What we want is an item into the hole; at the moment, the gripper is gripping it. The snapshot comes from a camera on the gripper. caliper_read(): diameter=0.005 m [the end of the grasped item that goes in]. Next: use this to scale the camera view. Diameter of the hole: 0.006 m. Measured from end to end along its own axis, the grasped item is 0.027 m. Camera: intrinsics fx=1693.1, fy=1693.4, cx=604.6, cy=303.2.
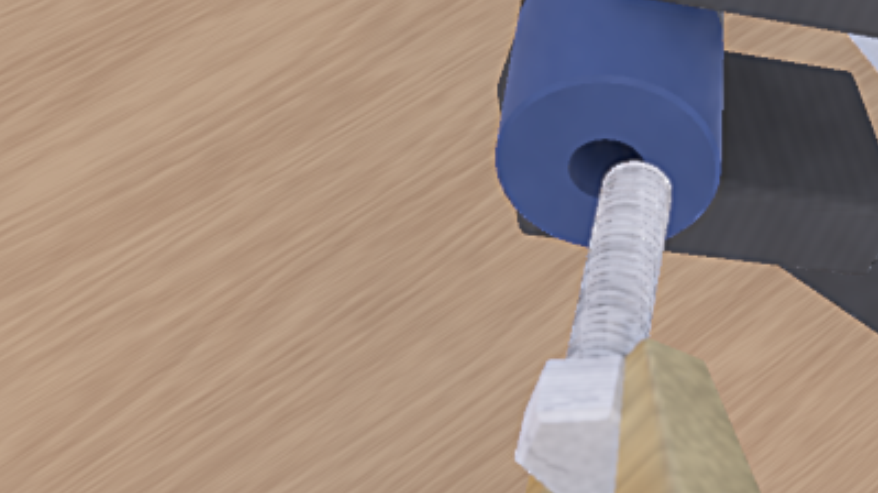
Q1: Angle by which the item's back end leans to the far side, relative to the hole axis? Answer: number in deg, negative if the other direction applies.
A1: -2.9
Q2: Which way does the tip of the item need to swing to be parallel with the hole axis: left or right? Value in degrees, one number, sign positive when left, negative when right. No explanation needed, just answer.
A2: 3.9
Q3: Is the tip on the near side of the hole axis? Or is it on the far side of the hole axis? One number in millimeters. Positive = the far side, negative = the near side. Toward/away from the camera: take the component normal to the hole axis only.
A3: -5.0
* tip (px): [637, 188]
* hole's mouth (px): [607, 169]
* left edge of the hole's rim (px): [568, 166]
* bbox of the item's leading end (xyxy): [603, 160, 671, 215]
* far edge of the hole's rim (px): [604, 199]
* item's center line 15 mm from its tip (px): [611, 330]
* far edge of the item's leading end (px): [634, 215]
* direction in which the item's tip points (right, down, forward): [0.13, -0.65, 0.75]
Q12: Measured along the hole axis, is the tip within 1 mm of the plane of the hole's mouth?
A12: no
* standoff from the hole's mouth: 7.7 mm
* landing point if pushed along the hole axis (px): [642, 120]
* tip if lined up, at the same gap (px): [600, 237]
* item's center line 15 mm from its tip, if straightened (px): [626, 340]
